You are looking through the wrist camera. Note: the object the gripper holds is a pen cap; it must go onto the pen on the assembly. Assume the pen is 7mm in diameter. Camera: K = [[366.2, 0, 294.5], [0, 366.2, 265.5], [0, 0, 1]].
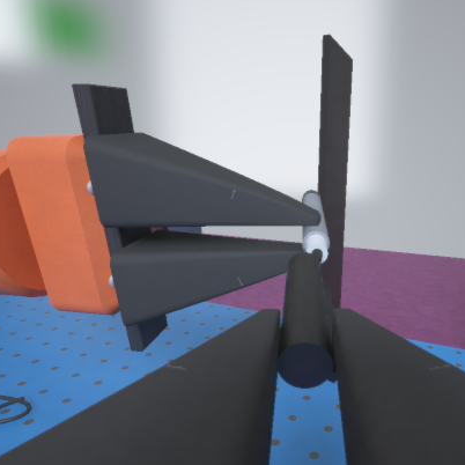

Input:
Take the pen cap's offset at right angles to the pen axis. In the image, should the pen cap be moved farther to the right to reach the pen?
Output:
Yes
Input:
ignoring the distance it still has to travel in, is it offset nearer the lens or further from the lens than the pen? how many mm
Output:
further from the lens, 1.7 mm
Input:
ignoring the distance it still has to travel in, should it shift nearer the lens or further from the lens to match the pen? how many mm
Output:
nearer the lens, 1.7 mm
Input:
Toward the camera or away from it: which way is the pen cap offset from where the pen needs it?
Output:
Away
